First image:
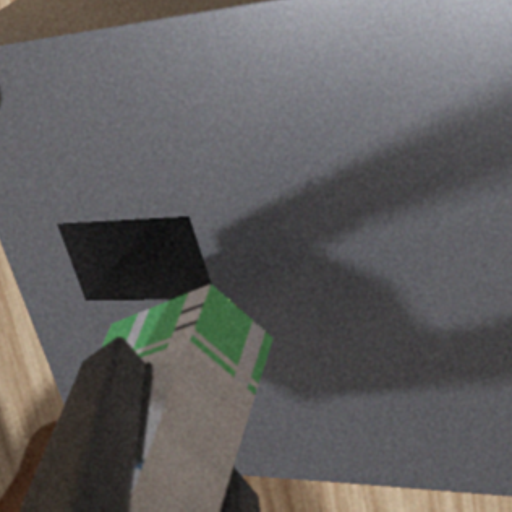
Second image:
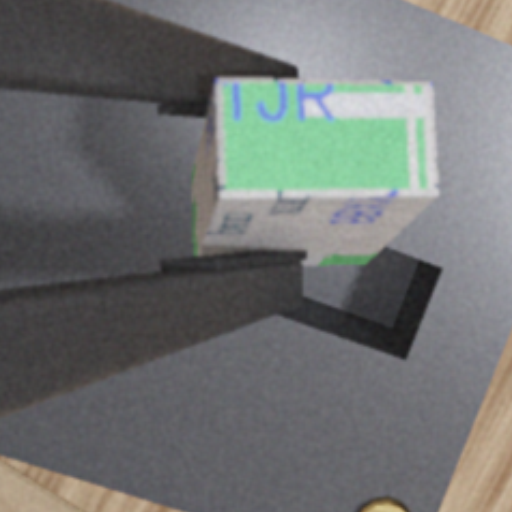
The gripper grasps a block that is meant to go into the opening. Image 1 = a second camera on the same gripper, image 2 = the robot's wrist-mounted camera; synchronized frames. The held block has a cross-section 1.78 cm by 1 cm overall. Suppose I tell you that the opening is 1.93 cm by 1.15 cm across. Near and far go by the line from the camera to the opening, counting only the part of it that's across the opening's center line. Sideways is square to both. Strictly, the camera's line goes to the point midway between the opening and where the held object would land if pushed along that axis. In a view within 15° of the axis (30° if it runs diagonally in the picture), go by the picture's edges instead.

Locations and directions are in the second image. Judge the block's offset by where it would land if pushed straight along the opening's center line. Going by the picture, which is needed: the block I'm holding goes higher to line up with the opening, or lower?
lower
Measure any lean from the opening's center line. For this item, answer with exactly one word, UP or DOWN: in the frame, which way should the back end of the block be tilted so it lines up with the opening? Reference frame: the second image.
DOWN
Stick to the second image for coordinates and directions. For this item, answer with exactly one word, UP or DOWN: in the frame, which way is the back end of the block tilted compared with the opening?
UP
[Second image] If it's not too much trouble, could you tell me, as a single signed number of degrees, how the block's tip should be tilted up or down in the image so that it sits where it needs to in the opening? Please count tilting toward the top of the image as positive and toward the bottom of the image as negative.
+15°
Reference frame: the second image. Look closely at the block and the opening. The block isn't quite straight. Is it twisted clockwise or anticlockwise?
anticlockwise
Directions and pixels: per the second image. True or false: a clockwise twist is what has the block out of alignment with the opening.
False
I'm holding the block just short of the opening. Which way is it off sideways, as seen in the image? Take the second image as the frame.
Left.
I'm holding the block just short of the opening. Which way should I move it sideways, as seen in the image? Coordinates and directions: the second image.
Right.
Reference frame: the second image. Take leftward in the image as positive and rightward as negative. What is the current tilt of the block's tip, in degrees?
7°
